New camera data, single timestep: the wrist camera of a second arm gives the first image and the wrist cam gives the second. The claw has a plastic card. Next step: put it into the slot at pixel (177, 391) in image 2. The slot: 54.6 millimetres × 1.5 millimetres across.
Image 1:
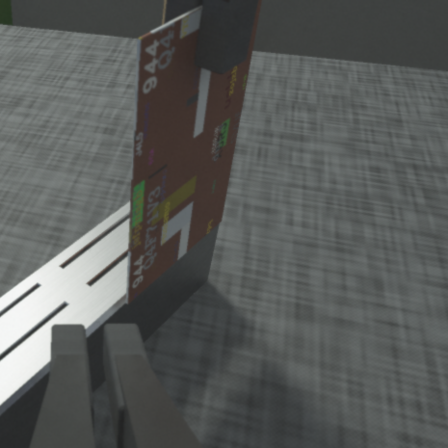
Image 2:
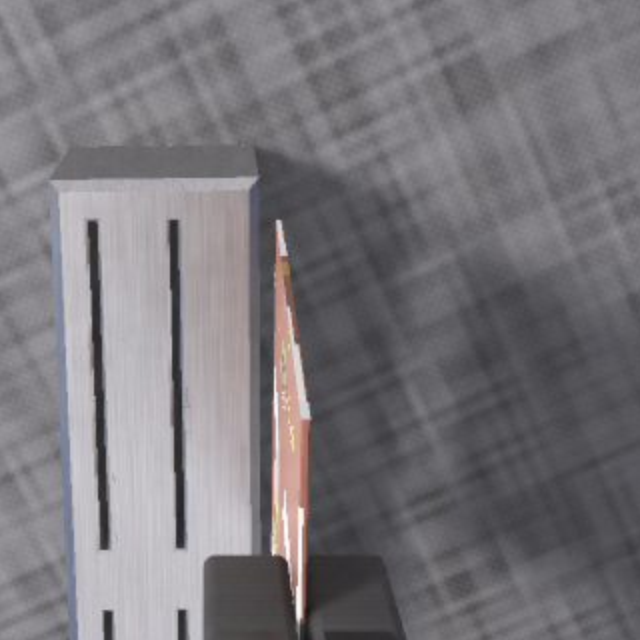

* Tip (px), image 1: [177, 259]
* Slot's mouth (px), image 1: [139, 243]
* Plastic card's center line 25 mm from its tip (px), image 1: [184, 201]
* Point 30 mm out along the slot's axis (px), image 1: [145, 174]
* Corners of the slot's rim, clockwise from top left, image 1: [88, 282], [179, 207], [183, 209], [92, 284]
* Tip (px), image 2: [276, 389]
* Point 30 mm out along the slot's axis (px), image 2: [171, 460]
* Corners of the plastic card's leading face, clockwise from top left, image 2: [275, 229], [281, 229], [276, 539], [271, 539]
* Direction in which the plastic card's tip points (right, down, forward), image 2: [0.02, -0.29, 0.96]
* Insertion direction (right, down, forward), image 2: [0.01, -0.27, 0.96]
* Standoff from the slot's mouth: 1.5 mm
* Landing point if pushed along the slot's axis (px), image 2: [276, 386]
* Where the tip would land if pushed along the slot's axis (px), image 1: [176, 262]

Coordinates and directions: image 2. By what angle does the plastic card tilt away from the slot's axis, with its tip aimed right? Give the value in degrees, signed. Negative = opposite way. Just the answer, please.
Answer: 1

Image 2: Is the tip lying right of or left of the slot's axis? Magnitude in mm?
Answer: 15.6 mm right

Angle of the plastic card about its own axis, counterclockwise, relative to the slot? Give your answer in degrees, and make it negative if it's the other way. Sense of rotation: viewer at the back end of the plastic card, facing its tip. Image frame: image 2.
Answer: -1

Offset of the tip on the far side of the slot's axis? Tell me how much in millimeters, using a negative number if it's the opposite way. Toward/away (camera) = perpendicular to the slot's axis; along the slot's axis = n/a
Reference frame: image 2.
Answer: -0.3
